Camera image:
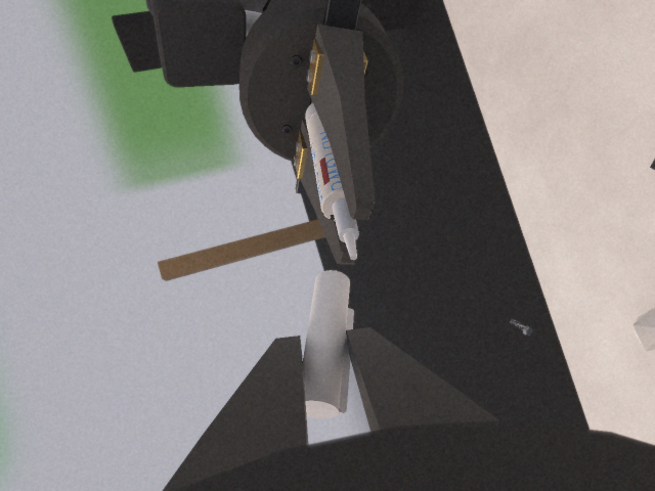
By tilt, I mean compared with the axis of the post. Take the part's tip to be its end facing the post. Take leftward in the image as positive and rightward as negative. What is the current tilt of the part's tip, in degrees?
-13°
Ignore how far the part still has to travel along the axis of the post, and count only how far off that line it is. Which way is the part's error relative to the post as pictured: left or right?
Left
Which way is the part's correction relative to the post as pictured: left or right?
Right
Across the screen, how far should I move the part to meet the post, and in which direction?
8 mm to the right
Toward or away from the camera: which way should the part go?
Toward the camera
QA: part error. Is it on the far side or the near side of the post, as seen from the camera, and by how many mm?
Far side, 8 mm
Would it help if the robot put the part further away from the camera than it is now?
No
